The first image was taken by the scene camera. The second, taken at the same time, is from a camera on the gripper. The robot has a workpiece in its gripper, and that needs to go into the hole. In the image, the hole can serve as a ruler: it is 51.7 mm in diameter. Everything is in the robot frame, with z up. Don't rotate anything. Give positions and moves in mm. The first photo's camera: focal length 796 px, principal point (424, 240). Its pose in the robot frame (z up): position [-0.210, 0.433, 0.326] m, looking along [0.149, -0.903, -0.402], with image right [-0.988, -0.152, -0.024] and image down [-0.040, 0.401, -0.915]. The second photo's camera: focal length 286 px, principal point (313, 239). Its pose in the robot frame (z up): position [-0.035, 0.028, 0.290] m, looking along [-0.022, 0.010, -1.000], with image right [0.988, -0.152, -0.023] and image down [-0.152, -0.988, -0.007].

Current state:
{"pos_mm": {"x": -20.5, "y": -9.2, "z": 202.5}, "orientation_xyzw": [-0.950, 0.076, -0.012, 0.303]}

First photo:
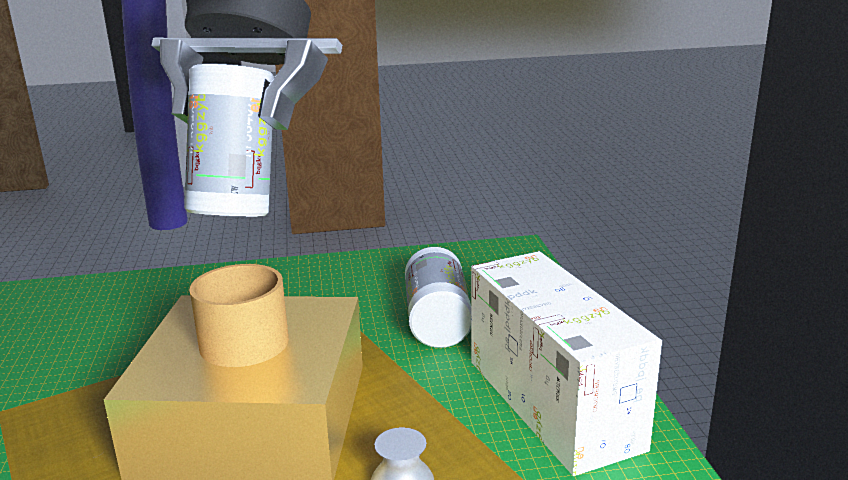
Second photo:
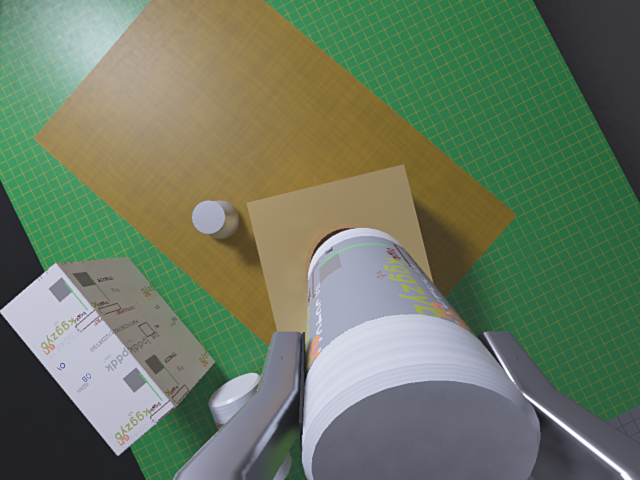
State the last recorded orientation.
[-0.950, 0.076, -0.012, 0.303]
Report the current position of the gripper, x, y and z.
{"x": -20.5, "y": -9.2, "z": 202.5}
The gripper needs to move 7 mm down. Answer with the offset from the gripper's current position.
{"x": 0.0, "y": 0.0, "z": -7.0}
